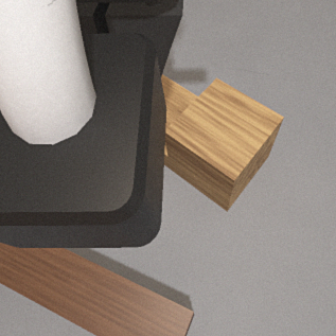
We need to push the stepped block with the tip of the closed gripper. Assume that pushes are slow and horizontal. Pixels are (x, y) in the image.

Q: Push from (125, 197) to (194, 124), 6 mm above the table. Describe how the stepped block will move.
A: It slides, and turns clockwise by about 45° (seen from above).
